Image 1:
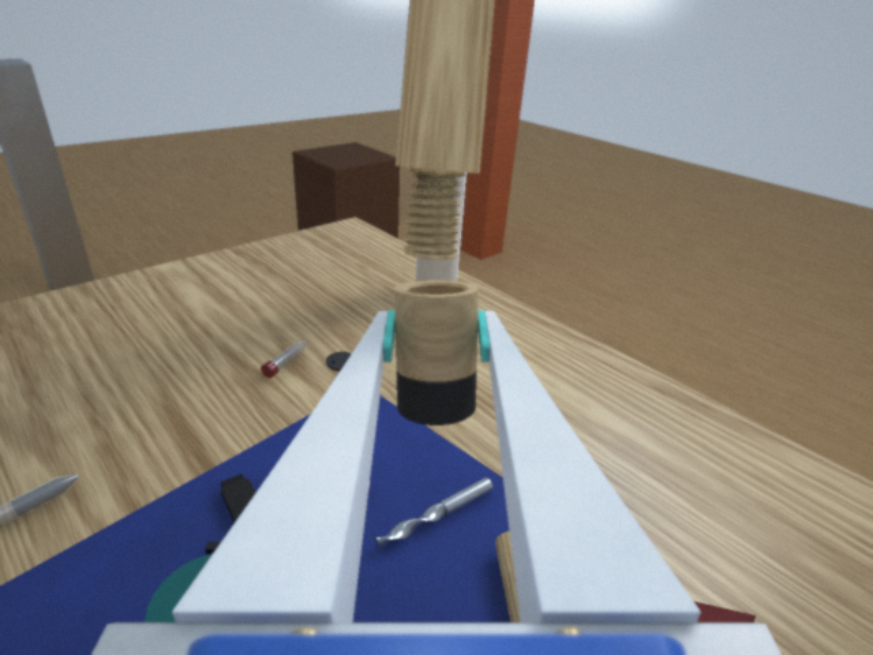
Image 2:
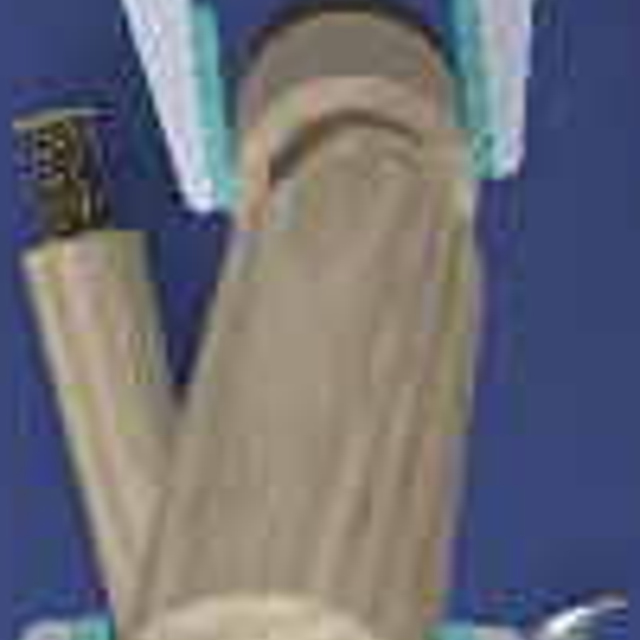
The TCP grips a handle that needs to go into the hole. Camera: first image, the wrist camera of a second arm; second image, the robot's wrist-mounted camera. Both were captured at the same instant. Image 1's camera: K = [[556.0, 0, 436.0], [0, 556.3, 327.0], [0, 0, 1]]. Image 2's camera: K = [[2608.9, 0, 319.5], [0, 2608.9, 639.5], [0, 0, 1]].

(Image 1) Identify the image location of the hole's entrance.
[436, 288]
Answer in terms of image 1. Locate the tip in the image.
[430, 255]
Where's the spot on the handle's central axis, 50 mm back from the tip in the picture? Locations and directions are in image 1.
[446, 65]
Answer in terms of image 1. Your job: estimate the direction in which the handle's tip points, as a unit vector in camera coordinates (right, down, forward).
[-0.09, 0.96, 0.28]
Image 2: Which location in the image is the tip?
[370, 203]
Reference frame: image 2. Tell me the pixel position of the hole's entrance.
[353, 197]
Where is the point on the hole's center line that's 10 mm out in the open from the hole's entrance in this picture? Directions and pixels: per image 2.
[355, 229]
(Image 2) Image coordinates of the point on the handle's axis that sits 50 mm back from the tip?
[331, 398]
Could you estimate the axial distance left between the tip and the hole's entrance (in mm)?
10.0 mm
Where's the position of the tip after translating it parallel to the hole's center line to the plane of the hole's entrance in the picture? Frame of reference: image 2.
[368, 171]
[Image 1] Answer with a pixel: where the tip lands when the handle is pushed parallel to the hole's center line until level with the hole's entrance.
[430, 289]
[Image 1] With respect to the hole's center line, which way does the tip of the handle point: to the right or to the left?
Left
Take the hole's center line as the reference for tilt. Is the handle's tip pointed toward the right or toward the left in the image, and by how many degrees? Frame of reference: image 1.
Toward the left, 5.0°
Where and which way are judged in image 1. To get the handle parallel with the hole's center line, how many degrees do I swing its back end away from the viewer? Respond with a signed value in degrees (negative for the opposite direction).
1.2
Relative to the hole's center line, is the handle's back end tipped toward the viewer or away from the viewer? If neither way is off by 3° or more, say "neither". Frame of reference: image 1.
neither
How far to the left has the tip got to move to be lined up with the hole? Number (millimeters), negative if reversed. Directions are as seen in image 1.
-1.8
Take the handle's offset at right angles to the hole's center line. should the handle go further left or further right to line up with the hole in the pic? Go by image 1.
further right
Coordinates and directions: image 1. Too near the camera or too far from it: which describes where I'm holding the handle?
Too near the camera.
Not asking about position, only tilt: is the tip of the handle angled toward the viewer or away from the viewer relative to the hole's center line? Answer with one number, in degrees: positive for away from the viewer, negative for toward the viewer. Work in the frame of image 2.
0.9
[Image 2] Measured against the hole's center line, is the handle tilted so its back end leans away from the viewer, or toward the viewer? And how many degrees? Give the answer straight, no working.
Toward, 0.9°
